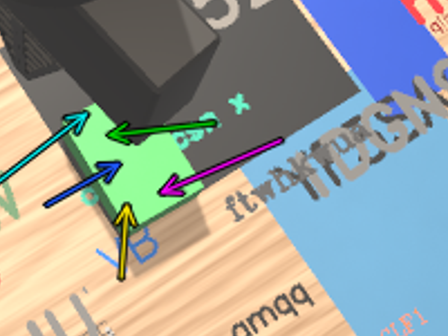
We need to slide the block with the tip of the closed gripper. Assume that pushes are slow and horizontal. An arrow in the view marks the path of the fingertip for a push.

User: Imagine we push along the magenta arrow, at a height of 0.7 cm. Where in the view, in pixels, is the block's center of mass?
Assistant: [130, 159]

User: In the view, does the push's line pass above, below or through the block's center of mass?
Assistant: Below it

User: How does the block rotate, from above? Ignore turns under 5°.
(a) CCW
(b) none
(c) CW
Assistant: c
